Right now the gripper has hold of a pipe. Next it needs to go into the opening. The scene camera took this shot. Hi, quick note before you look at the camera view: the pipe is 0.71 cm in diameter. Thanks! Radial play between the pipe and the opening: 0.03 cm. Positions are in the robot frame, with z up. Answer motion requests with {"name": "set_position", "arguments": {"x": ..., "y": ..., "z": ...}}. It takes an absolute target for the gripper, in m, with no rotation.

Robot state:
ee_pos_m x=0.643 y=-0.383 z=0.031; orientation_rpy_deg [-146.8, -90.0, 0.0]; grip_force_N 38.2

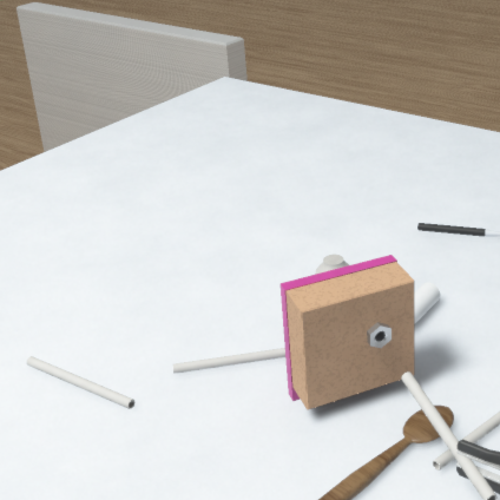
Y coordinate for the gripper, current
-0.383 m
